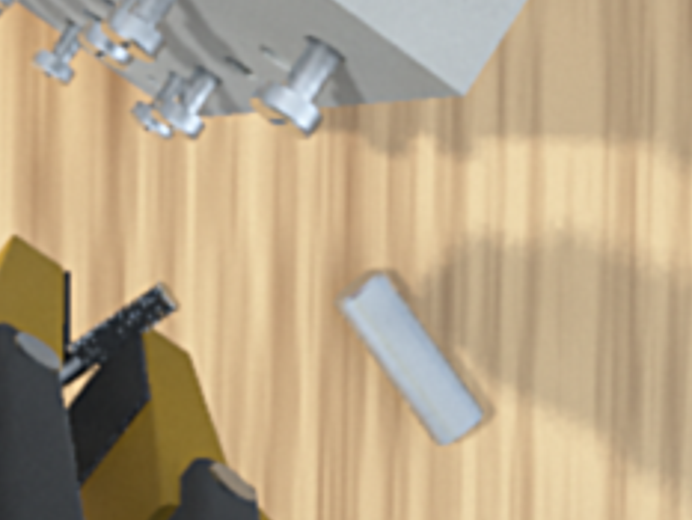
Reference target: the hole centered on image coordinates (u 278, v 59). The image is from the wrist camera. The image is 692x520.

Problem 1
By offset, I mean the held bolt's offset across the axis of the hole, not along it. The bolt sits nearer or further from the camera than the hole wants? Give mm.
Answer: Nearer, 5 mm.
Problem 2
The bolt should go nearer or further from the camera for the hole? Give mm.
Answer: Further, 5 mm.
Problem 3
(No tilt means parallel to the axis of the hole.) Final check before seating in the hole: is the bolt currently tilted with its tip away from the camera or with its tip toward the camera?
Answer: It is tilted with its tip 16.8° toward the camera.
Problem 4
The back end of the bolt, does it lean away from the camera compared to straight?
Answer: Yes
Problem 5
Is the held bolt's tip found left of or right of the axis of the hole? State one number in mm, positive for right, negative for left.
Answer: +4
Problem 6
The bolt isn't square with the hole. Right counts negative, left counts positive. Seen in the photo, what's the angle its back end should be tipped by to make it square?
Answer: -20.6°
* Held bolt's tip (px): (169, 294)
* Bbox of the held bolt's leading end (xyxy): [158, 279, 180, 310]
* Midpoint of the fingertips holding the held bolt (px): (53, 360)
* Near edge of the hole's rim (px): (281, 55)
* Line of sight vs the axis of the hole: 76.9 degrees
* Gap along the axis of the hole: 30 mm
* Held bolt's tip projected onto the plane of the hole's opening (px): (317, 72)
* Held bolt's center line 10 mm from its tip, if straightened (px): (119, 370)
